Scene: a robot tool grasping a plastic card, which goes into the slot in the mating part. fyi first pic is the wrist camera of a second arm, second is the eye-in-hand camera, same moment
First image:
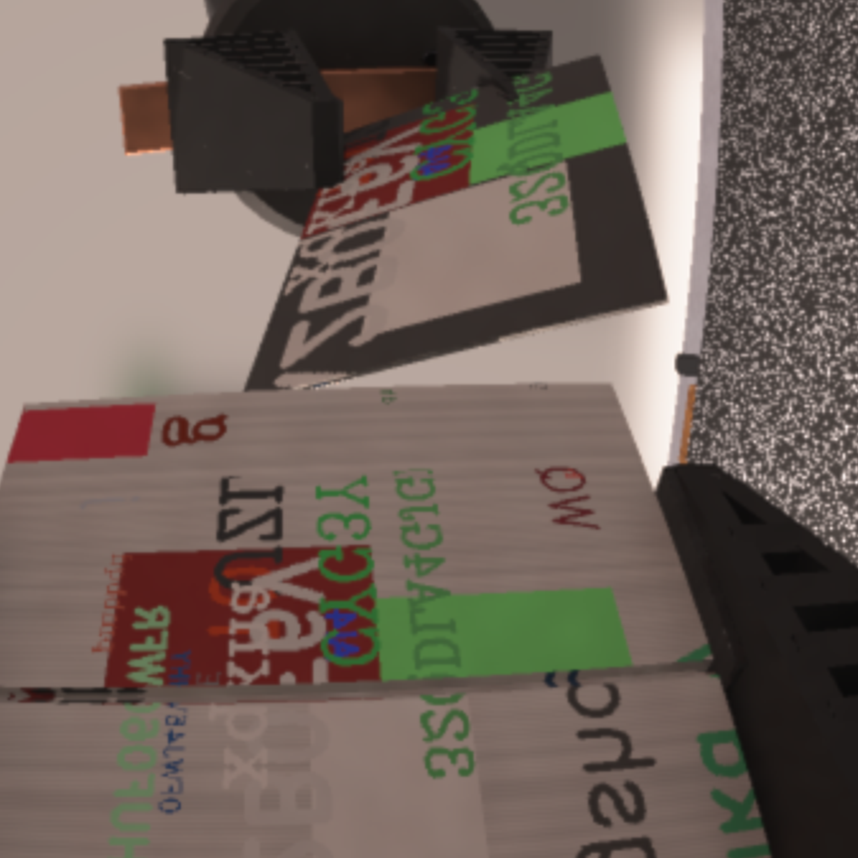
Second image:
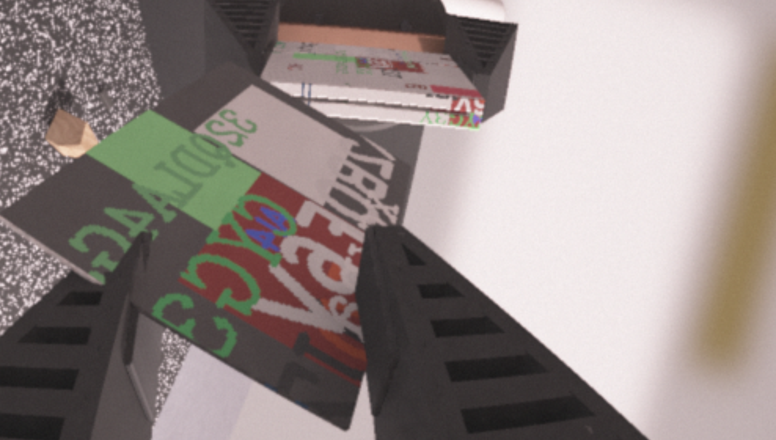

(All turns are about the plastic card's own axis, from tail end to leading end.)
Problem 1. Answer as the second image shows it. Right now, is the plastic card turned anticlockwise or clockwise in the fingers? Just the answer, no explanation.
clockwise
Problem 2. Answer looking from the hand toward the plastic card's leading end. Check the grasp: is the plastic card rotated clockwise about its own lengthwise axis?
yes
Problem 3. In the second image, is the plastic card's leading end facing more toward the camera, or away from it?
away
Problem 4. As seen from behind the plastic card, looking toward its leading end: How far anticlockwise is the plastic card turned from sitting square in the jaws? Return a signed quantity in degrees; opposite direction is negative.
-26
